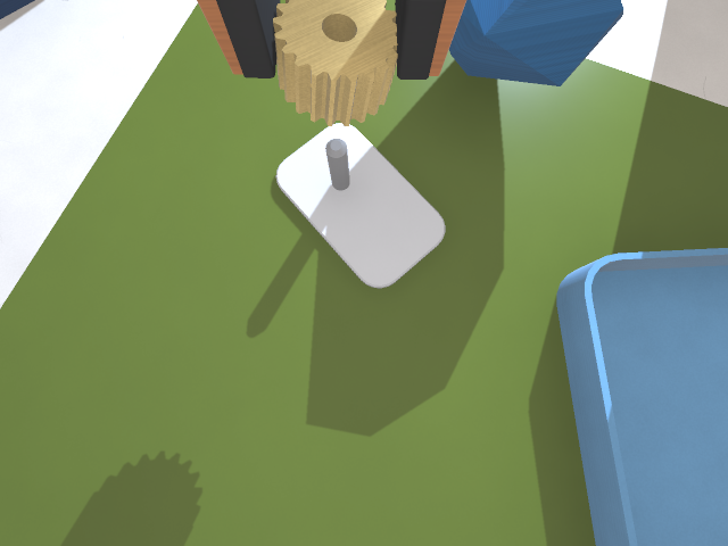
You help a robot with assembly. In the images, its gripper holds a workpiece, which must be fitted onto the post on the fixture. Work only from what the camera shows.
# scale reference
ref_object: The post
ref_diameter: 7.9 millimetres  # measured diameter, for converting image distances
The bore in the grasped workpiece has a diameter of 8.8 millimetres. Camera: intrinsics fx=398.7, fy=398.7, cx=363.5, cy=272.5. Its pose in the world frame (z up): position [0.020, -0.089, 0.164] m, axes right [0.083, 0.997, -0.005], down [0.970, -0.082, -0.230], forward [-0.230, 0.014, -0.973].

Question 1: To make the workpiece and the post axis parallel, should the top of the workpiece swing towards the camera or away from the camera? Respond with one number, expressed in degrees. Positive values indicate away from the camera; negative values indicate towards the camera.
-2
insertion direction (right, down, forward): [0.00, 0.23, 0.97]
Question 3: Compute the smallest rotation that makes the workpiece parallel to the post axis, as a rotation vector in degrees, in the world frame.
[9, 2, 0]
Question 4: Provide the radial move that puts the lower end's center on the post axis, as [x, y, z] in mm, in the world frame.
[2.5, -2.1, 0.0]
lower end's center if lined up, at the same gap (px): (328, 86)
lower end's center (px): (334, 78)
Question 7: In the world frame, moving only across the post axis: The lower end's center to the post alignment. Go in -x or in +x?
+x
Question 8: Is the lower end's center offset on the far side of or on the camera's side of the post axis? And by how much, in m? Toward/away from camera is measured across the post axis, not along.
far side, 0.0024 m
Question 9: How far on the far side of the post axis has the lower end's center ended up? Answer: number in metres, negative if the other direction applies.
+0.0024
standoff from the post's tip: 0.0311 m
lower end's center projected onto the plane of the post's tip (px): (341, 138)
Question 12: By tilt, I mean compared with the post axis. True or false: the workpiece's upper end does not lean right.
false
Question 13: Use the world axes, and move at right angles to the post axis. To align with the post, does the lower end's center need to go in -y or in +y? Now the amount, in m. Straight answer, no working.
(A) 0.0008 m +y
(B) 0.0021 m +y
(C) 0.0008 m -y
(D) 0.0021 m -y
D
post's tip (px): (335, 145)
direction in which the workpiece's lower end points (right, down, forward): [-0.14, 0.28, 0.95]
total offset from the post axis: 0.0033 m
